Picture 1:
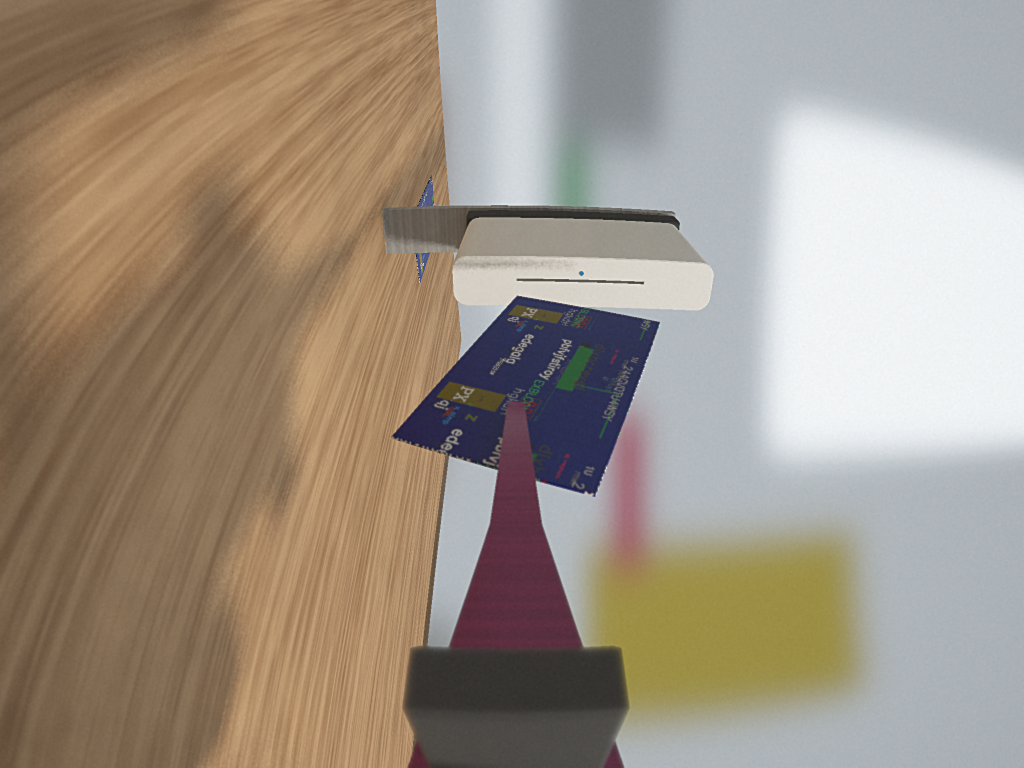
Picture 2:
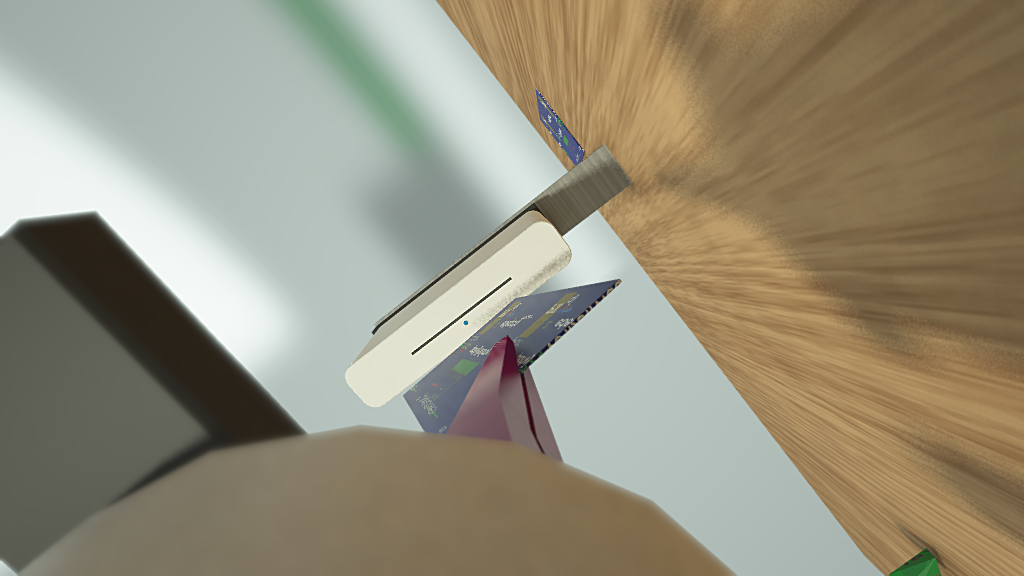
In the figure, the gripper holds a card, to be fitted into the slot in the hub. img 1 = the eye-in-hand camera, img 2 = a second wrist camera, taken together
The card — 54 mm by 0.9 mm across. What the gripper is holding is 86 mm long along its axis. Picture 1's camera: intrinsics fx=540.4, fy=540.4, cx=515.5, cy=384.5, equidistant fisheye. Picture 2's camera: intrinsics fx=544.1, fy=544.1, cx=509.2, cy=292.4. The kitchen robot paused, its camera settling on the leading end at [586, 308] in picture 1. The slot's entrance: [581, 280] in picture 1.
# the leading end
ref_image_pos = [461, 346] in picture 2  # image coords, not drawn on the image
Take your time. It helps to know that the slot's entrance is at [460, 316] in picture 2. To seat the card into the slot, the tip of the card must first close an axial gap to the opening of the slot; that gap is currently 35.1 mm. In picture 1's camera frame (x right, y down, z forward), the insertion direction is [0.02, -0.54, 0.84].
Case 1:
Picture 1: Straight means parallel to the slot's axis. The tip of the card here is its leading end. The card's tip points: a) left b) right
b

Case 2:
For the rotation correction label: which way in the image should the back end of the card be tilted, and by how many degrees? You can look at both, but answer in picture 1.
Right, 21°

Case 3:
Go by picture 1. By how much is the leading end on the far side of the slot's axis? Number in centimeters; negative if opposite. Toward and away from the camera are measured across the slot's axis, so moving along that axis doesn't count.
-0.31

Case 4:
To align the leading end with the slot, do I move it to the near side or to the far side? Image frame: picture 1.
Far side

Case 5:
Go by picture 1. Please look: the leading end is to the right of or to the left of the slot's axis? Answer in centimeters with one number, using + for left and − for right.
0.02

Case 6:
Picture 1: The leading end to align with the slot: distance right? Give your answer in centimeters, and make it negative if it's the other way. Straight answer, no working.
0.02
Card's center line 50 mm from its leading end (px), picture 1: [538, 384]
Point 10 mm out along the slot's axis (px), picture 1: [583, 289]
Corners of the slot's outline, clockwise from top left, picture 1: [518, 278], [641, 281], [641, 284], [518, 281]
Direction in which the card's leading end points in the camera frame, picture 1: [0.38, -0.55, 0.75]
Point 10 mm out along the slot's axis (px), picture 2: [459, 323]
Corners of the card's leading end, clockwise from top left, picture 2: [405, 392], [512, 300], [514, 302], [407, 394]
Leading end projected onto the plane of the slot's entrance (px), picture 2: [467, 320]
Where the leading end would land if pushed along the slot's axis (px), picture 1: [578, 274]

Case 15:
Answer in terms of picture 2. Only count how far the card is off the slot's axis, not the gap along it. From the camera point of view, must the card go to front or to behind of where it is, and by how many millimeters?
To front, 1.0 mm
